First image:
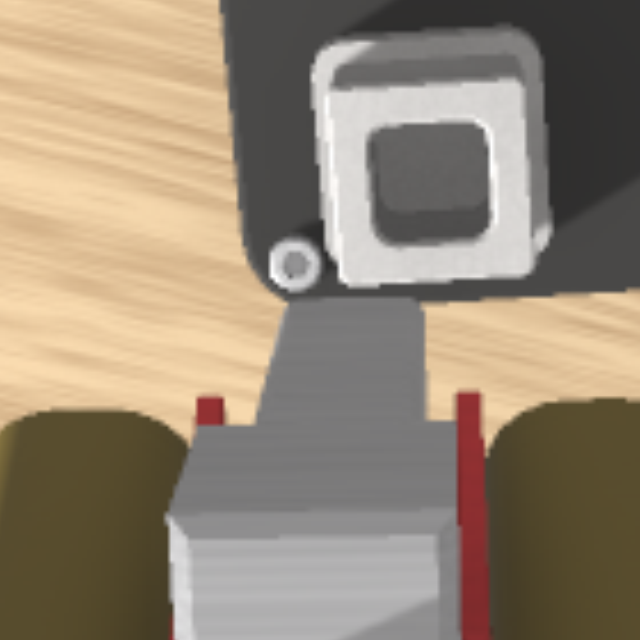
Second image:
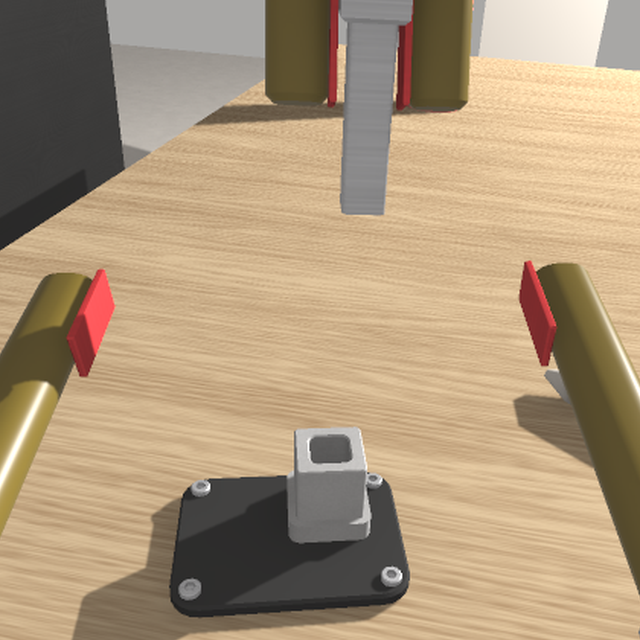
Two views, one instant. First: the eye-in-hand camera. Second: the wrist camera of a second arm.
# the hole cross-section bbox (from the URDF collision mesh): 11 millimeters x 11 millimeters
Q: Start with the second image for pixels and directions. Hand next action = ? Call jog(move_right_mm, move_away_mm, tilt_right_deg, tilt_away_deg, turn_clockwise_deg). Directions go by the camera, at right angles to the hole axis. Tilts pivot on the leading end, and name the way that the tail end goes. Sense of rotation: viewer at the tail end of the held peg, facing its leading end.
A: jog(-5.0, -1.2, 0, 0, -3)
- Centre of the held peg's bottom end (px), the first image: [355, 367]
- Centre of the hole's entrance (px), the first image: [431, 182]
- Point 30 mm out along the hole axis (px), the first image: [430, 243]
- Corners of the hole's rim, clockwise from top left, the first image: [368, 127], [487, 119], [494, 237], [377, 244]
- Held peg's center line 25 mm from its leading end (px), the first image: [342, 467]
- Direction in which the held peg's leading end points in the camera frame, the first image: [-0.03, -0.32, 0.95]
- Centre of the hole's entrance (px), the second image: [329, 448]
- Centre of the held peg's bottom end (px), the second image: [361, 207]
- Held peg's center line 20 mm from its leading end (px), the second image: [366, 118]
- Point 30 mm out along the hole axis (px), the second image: [333, 356]
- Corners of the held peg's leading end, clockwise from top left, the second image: [339, 199], [380, 200], [385, 215], [341, 214]
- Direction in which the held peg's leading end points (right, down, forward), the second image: [-0.06, 0.87, 0.50]
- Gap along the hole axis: 70.0 mm
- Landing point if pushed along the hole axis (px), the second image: [347, 446]
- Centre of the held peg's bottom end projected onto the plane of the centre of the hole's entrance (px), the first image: [378, 191]
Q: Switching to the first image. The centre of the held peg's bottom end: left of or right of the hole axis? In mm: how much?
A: 5.0 mm left
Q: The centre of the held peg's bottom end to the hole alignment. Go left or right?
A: Right
